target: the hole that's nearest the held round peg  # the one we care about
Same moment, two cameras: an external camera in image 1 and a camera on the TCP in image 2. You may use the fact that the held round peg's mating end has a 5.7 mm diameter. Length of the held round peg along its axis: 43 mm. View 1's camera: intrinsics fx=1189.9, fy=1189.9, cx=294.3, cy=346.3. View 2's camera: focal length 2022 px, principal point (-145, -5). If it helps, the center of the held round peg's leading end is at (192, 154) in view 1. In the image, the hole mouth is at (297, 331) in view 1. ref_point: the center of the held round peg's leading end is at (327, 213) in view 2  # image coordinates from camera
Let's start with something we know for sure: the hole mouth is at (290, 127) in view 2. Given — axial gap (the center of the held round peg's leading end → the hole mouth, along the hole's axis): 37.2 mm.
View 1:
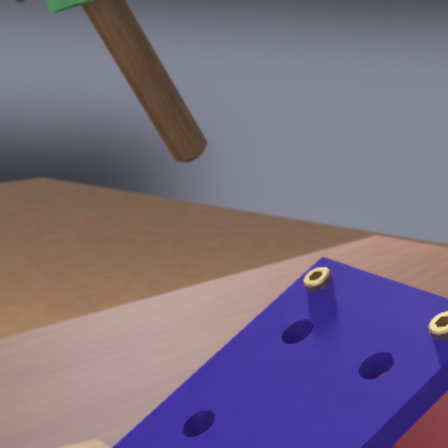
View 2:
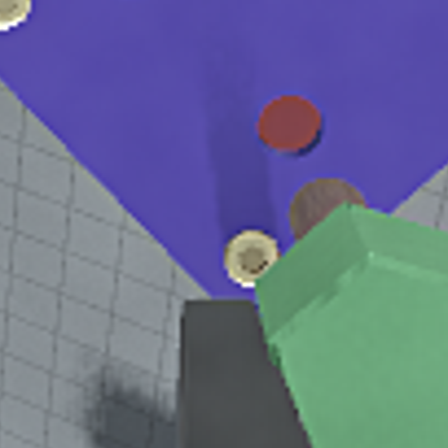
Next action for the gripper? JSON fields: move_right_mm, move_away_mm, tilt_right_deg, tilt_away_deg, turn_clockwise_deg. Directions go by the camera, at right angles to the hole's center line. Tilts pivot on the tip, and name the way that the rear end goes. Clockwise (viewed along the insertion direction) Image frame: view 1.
{"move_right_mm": 0.0, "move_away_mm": -0.1, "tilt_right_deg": 0, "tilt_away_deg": 0, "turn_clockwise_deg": 0}

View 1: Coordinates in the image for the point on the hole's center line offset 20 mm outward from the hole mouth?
(244, 241)

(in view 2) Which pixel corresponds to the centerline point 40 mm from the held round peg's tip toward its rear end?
(393, 368)

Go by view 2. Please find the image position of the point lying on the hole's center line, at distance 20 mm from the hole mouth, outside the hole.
(308, 167)

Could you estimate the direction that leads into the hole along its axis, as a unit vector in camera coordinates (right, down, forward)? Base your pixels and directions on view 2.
[0.14, -0.11, 0.98]

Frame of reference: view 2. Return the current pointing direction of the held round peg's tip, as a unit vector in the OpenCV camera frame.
[0.14, -0.11, 0.98]

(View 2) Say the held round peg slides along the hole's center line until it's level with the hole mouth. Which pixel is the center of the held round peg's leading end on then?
(290, 128)

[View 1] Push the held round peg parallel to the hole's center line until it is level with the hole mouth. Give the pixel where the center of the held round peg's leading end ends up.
(297, 331)
